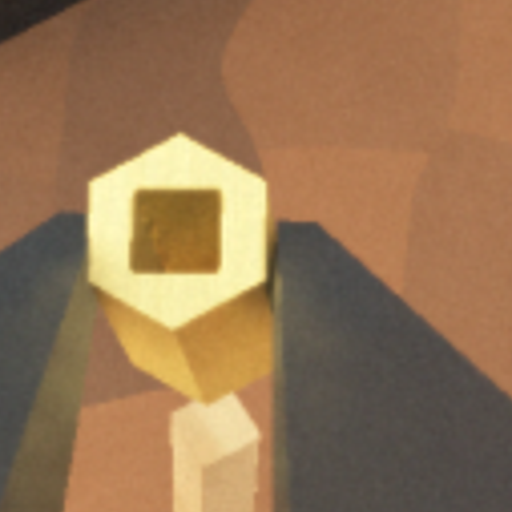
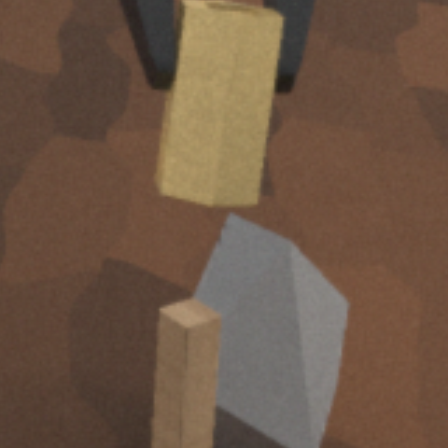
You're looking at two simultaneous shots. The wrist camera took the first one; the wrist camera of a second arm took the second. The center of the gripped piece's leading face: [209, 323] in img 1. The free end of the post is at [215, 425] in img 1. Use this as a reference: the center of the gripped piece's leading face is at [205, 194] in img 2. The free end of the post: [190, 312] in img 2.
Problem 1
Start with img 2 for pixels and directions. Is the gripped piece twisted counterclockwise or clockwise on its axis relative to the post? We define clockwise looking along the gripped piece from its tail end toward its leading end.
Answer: clockwise
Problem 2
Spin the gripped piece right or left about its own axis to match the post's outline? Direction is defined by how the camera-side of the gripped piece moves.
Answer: right
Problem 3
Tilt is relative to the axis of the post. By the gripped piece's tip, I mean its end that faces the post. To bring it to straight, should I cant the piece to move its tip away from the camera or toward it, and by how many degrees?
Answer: Tip away from the camera, 11°
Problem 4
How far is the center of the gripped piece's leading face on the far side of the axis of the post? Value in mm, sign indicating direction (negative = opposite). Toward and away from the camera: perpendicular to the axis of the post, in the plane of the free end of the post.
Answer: -1.6
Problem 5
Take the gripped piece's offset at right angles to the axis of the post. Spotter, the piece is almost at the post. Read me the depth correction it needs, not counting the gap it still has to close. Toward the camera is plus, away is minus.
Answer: -1.6 mm
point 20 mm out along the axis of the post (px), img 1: [217, 334]
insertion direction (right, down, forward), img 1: [0.02, 0.43, 0.90]
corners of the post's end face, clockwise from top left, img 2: [158, 308], [193, 297], [222, 316], [187, 328]
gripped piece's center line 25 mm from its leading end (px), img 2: [230, 11]
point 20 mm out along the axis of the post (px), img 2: [198, 179]
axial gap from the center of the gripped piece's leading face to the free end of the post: 18.6 mm
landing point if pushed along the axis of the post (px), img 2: [196, 318]
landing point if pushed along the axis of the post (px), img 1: [208, 408]
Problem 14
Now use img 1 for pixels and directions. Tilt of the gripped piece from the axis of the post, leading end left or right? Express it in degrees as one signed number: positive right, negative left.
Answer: 6
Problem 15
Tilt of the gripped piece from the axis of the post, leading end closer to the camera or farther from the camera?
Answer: farther
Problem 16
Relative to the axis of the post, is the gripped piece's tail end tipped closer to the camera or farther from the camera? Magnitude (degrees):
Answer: closer, 10°
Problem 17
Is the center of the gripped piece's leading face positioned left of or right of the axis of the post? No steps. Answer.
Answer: left
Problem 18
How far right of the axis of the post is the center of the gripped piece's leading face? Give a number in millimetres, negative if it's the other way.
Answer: -0.7
